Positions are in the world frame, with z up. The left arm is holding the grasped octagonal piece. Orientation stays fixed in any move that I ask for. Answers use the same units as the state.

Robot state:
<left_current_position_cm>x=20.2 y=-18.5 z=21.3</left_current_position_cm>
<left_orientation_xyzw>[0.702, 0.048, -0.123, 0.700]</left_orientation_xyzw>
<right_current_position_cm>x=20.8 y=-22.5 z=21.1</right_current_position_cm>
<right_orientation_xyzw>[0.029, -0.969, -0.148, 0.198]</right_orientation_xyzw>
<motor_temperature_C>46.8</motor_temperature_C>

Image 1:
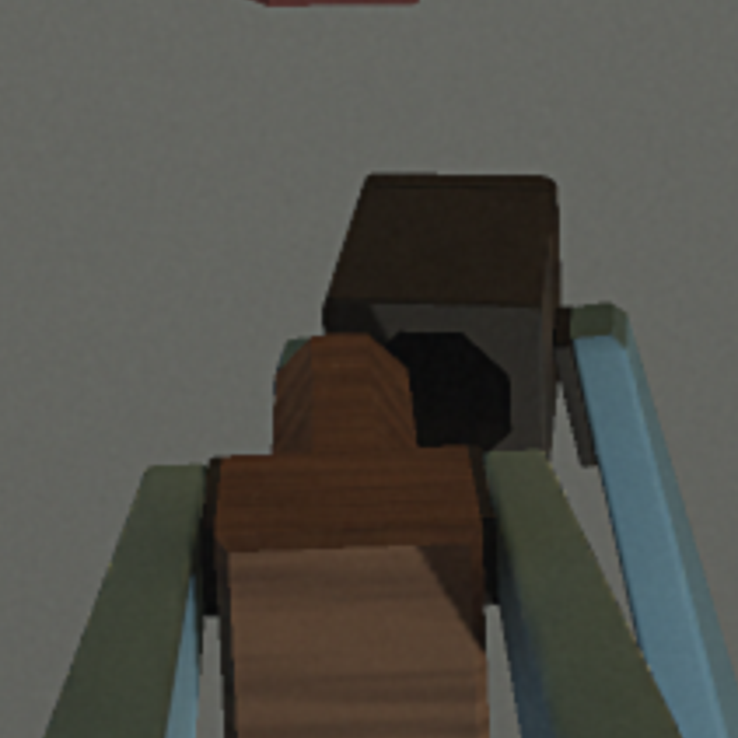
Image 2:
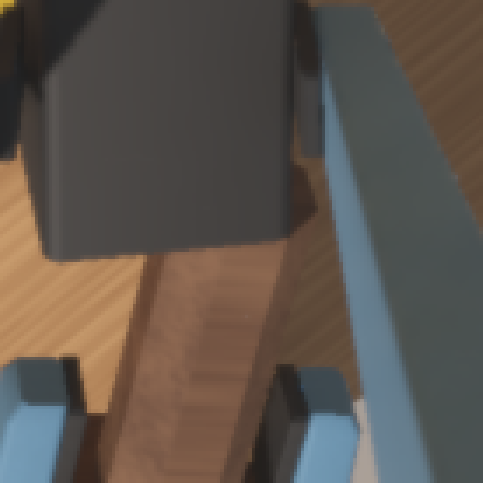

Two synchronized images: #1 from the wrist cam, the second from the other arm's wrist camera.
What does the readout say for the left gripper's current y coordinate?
-18.5 cm
